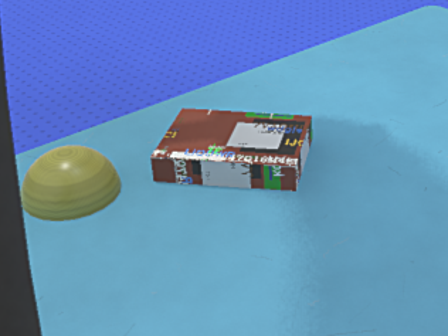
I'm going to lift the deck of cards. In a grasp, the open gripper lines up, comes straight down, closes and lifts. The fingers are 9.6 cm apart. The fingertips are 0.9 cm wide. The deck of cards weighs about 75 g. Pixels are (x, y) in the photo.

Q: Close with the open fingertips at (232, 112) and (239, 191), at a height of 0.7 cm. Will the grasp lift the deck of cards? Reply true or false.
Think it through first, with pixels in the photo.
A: Way in: clear.
The fingers overlap it by 1.0 cm from their tips.
Width at the pads: 6.6 cm
Once gripped, the pads press on it about 15° from head-on.
Weight: about 75 g
Center of mass: (235, 147), 0.2 cm horizontally from the middle of where it's gripped
The pads can hold that.
Answer: true
